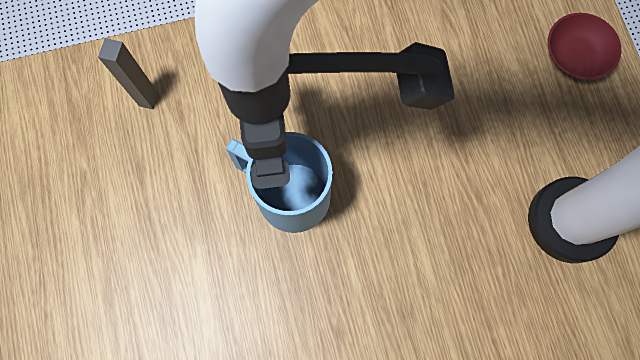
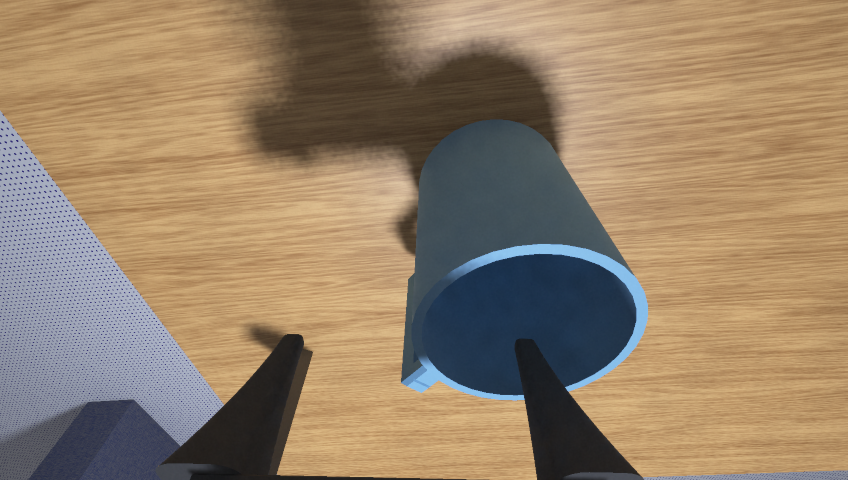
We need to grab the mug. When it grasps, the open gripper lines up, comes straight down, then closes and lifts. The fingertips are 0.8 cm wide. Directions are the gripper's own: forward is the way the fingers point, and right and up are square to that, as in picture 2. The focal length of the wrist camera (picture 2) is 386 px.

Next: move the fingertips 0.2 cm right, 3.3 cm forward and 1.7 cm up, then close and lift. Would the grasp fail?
No.
